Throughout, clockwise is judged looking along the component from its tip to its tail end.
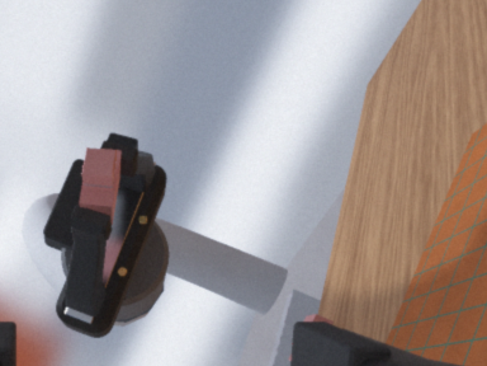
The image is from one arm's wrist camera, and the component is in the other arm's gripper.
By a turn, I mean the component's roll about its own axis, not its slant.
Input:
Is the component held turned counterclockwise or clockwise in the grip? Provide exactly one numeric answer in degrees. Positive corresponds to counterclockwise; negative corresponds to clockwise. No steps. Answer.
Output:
13
